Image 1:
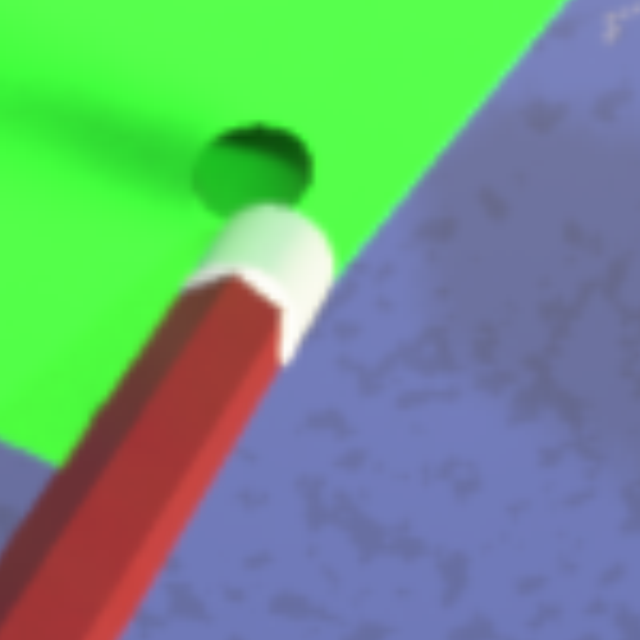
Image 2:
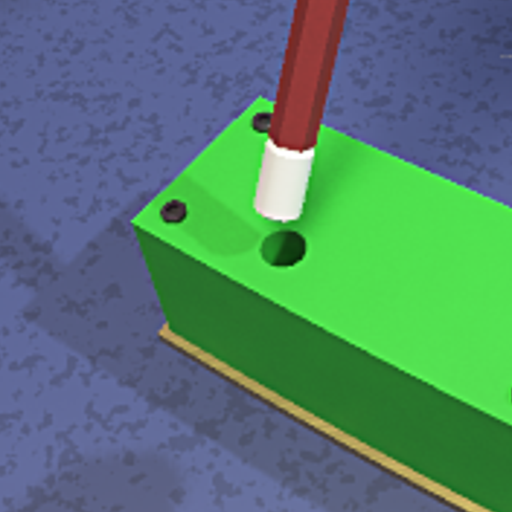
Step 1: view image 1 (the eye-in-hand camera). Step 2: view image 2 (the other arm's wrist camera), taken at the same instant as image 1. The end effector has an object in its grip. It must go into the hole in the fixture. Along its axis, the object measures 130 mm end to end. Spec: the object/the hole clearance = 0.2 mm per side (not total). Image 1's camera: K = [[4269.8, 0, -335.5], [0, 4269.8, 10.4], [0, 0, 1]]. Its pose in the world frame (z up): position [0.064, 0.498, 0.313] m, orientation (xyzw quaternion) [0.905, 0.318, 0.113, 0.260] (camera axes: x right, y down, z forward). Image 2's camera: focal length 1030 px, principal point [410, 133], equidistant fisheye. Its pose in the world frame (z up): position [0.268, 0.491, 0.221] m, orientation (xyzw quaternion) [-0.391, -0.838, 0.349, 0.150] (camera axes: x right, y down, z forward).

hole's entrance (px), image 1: [253, 173]
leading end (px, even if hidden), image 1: [275, 257]
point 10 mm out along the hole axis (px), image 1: [277, 264]
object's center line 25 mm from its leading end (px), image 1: [183, 401]
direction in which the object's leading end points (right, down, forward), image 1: [0.34, -0.28, 0.90]
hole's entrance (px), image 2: [283, 248]
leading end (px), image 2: [276, 213]
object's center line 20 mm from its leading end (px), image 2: [300, 101]
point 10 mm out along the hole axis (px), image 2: [276, 210]
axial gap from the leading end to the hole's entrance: 9.1 mm
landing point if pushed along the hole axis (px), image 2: [282, 248]
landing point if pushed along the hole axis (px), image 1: [253, 175]
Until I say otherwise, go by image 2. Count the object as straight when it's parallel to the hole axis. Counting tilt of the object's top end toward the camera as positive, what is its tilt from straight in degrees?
-18.9°
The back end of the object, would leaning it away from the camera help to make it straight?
No
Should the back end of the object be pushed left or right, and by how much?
Left, 19.4°
